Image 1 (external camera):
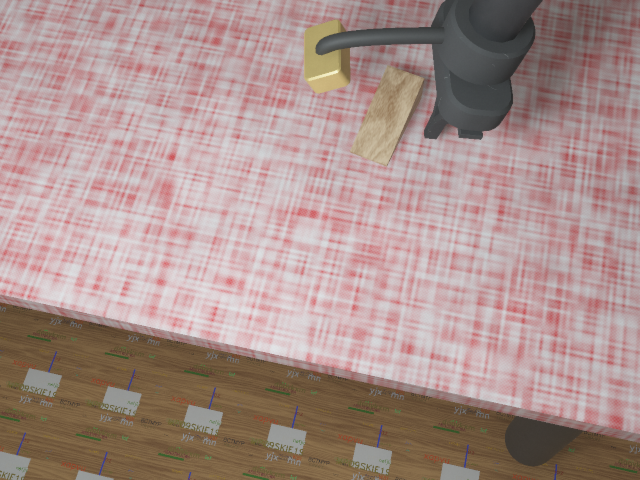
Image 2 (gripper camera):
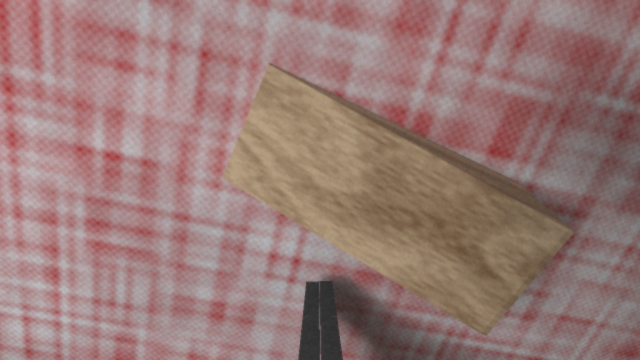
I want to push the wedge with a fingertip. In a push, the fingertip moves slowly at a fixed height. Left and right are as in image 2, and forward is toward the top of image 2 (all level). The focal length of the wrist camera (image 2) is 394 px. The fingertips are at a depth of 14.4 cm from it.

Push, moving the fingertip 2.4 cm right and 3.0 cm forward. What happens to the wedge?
It slides along with almost no turn.

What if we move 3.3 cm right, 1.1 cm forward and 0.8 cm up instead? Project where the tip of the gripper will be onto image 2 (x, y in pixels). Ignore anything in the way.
[419, 281]

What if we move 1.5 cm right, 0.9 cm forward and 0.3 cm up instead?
[361, 278]
